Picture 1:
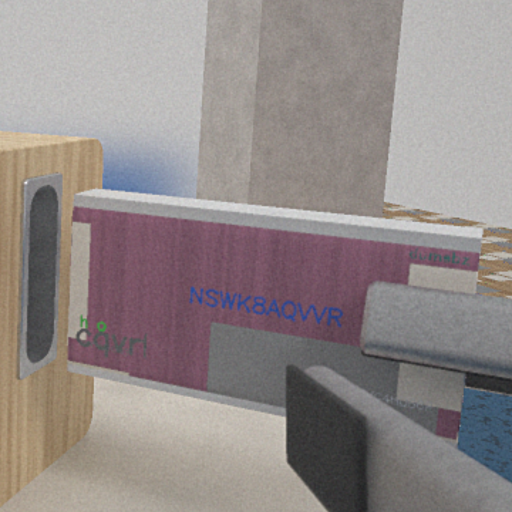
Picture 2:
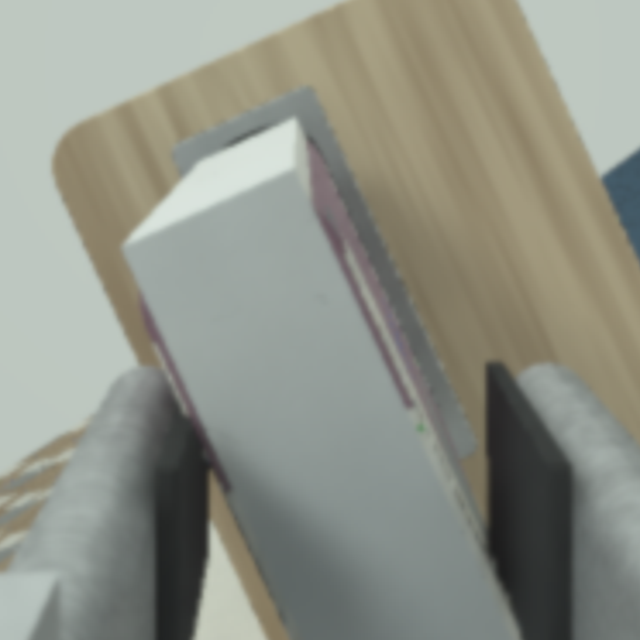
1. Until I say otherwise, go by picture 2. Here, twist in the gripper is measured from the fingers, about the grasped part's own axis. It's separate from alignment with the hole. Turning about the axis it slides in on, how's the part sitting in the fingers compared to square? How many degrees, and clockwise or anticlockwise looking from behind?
24 degrees anticlockwise
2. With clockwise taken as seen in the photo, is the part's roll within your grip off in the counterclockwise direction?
Yes
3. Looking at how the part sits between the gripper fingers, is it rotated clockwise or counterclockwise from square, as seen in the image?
Counterclockwise
